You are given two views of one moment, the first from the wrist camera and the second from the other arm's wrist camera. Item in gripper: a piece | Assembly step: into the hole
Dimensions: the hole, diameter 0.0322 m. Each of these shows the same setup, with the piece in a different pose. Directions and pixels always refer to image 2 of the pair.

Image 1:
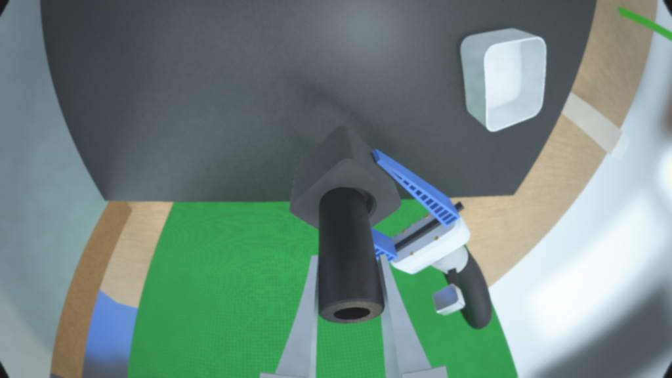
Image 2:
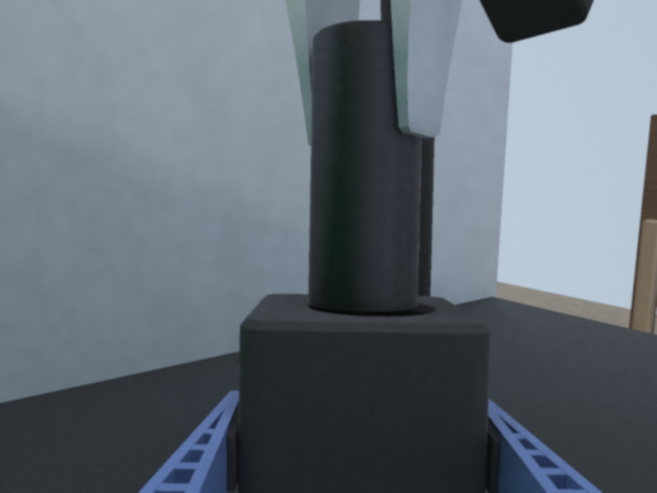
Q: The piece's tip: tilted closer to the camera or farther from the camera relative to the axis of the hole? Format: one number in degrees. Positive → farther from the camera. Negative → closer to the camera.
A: 0
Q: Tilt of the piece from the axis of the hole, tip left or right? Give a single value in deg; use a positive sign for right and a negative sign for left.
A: 0

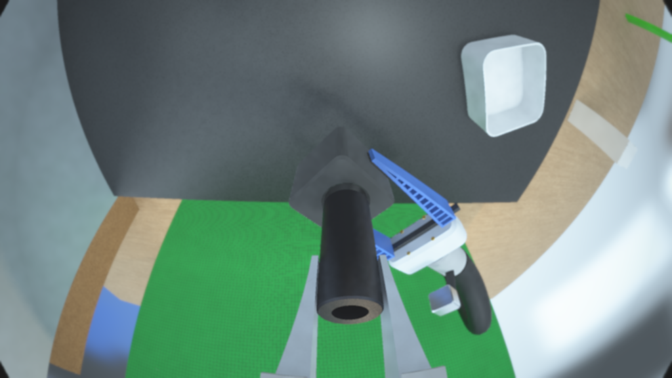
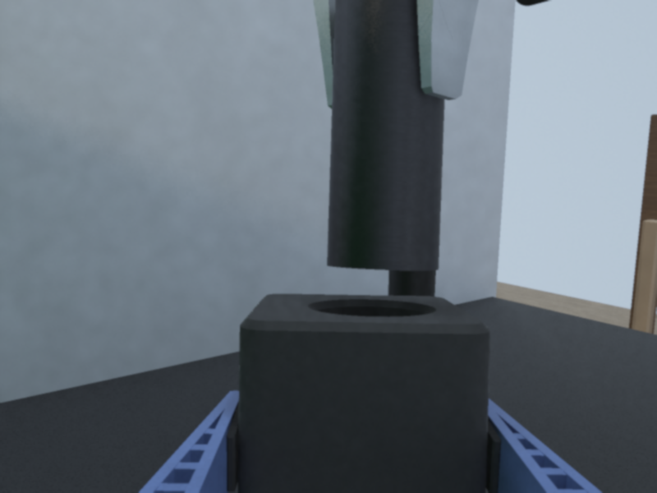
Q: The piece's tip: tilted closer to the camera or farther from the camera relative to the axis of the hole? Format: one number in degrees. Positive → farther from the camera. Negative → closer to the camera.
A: -1
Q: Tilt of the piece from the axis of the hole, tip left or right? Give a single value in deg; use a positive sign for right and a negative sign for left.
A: -1

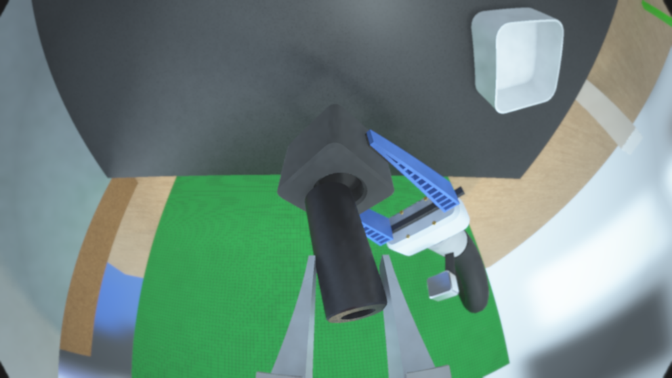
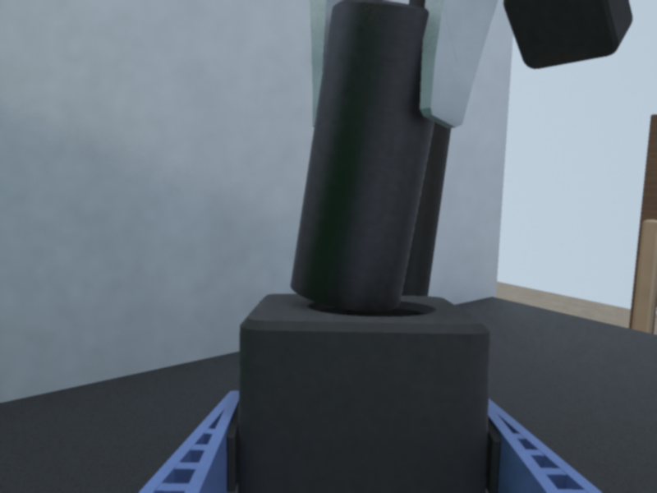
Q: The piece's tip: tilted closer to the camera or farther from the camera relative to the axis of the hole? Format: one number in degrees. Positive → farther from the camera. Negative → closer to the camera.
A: 8
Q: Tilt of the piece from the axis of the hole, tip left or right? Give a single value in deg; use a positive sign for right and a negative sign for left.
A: -8

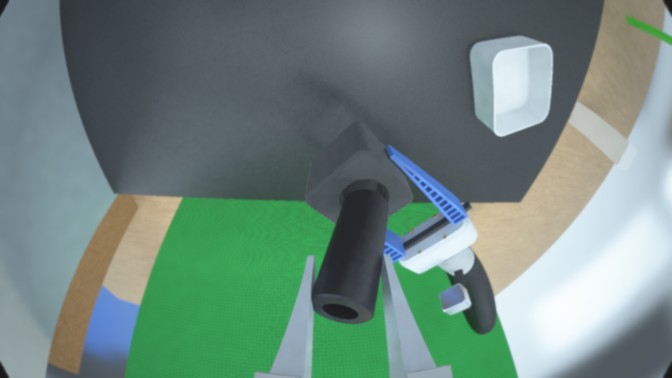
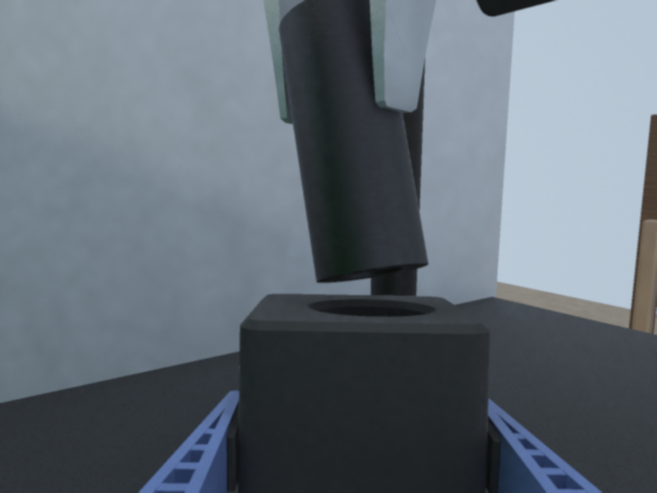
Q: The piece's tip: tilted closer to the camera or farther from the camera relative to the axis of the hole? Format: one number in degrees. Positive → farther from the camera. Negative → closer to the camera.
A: -9
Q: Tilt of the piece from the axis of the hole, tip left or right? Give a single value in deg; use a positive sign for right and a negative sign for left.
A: 10
